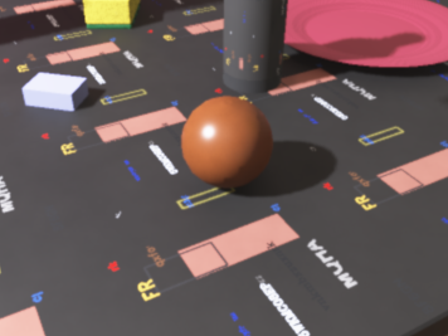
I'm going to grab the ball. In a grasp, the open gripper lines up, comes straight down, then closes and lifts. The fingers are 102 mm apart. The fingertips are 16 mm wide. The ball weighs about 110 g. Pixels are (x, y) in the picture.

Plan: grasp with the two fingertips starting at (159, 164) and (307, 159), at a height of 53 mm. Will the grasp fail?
Yes.
